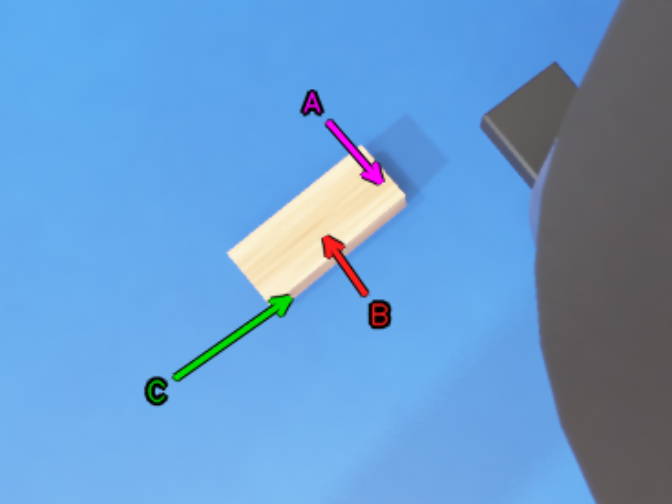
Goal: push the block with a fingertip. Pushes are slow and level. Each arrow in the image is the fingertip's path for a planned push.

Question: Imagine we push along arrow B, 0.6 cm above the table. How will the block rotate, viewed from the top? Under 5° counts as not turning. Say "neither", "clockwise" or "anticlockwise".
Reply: neither
